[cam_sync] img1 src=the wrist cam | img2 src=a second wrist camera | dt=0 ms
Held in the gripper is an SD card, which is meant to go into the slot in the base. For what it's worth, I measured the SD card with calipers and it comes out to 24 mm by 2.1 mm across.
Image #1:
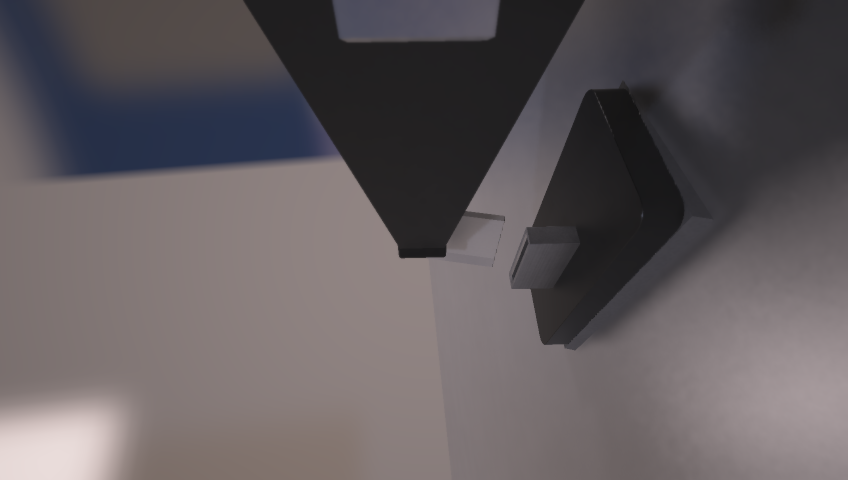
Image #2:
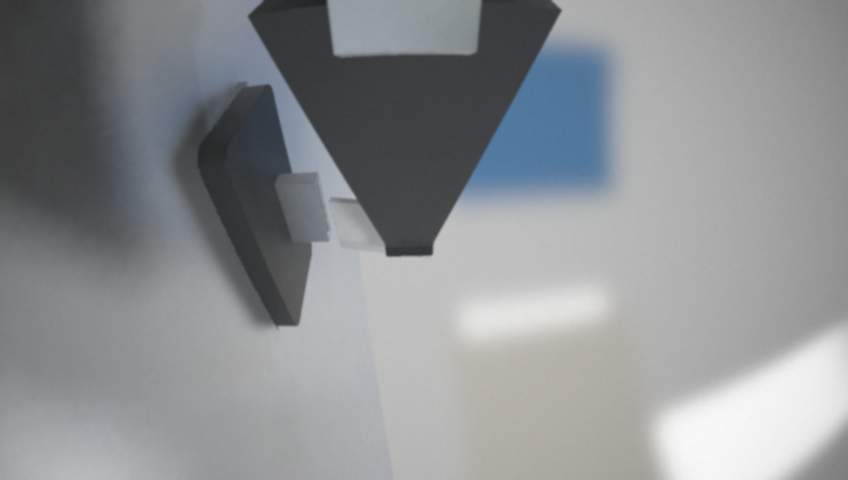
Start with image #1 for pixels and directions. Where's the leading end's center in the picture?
[498, 243]

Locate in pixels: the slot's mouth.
[518, 260]

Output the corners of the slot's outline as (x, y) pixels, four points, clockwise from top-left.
[526, 235], [527, 242], [511, 282], [510, 275]

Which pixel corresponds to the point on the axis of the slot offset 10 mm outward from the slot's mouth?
[485, 261]

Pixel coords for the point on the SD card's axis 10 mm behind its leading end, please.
[467, 239]

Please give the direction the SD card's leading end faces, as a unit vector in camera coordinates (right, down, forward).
[0.99, 0.13, -0.08]

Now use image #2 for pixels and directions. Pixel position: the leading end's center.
[336, 224]

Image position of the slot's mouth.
[323, 208]

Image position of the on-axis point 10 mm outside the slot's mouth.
[351, 207]

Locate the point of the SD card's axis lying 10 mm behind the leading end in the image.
[364, 227]

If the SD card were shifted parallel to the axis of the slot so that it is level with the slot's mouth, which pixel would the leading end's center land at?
[321, 224]

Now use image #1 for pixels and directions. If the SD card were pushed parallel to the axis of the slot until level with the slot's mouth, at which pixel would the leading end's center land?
[514, 243]

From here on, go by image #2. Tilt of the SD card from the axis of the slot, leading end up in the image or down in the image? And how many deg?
7° up

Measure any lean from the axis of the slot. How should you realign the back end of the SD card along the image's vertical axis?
Tilt it up

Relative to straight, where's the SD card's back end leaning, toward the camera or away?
It's leaning toward the camera.

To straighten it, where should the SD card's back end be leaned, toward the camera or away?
It should be leaned away from the camera.

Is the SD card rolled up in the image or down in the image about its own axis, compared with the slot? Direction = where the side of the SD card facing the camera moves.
Down

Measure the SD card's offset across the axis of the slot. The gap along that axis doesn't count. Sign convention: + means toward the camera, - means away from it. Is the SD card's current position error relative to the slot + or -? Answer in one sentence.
The error is +.

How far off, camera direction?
4.6 mm too close to the camera.

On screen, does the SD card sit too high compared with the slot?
No

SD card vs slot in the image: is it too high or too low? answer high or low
low
